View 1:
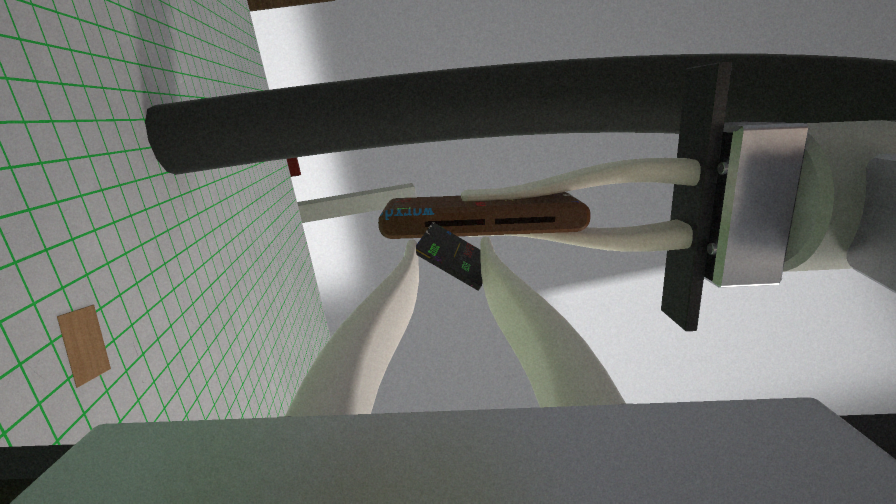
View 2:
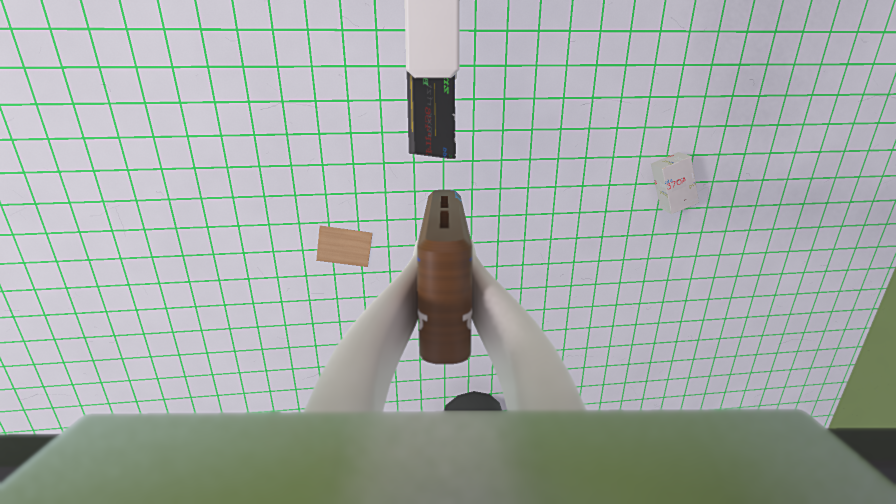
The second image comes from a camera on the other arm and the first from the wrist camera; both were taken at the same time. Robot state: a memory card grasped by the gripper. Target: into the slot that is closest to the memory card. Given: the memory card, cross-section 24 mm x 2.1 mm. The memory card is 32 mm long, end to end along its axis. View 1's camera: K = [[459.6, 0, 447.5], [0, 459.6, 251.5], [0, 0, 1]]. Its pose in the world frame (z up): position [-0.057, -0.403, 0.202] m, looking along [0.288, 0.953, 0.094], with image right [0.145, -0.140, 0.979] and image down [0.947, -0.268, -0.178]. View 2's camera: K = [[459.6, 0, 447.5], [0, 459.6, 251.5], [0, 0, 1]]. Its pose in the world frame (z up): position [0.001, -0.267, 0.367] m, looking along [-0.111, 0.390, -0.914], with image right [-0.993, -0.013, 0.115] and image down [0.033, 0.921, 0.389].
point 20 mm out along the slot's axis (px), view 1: [456, 235]
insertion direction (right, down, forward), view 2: [0.00, 0.96, 0.26]
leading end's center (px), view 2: [433, 156]
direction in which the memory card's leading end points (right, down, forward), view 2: [0.02, 0.99, 0.11]
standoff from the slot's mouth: 14.5 mm
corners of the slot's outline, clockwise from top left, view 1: [424, 221], [484, 219], [484, 224], [424, 227]
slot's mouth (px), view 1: [454, 223]
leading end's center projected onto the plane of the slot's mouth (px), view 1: [458, 230]
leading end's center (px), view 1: [459, 240]
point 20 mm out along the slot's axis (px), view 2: [444, 138]
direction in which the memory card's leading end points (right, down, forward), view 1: [0.15, -0.30, 0.94]
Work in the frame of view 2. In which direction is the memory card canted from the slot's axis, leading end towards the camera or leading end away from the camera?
towards
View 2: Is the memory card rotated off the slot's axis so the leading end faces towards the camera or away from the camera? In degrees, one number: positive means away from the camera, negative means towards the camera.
-9
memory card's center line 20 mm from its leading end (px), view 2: [432, 90]
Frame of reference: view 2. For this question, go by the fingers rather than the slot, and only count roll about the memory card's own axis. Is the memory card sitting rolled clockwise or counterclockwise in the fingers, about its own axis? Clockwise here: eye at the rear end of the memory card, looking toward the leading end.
clockwise
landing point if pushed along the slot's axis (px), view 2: [434, 202]
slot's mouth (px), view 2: [444, 201]
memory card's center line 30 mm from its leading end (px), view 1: [447, 267]
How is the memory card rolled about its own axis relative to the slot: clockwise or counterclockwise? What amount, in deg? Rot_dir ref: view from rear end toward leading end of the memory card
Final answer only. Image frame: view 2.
clockwise, 32 deg
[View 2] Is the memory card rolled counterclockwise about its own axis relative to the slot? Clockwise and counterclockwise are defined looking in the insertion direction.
no
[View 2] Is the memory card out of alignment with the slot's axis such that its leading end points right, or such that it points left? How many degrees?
right, 1 deg
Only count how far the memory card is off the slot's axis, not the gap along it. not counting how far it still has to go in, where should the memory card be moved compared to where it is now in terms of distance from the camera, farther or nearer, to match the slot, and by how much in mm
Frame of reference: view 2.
farther, 1.2 mm
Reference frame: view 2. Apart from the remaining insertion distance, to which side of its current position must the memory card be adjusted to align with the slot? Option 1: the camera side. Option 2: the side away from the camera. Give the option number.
2
